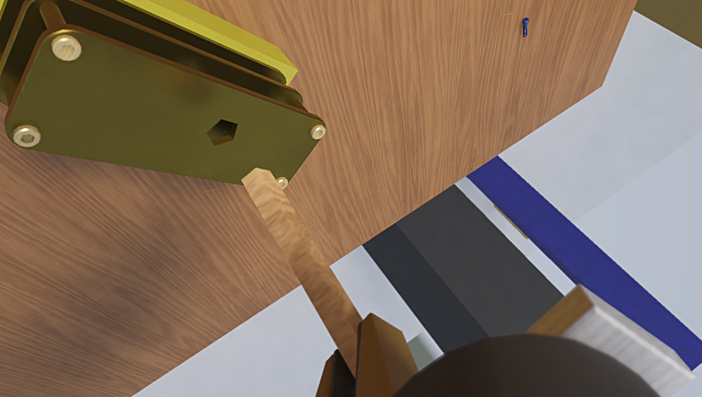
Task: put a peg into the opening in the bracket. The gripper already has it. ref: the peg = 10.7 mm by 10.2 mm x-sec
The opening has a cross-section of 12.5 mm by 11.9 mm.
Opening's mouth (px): (222, 132)
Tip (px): (255, 178)
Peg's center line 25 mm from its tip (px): (287, 231)
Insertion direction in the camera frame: [-0.54, -0.68, 0.51]
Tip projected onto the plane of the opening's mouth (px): (224, 130)
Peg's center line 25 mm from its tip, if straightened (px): (289, 229)
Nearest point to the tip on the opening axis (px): (254, 180)
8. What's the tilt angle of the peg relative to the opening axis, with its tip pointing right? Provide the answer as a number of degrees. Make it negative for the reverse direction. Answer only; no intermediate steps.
2
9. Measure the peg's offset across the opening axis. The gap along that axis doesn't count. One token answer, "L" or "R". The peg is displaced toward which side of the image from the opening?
R
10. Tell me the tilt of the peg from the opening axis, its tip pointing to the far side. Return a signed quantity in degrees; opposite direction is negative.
-1
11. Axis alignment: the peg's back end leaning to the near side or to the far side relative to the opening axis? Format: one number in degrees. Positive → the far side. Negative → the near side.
1
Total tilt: 3 degrees
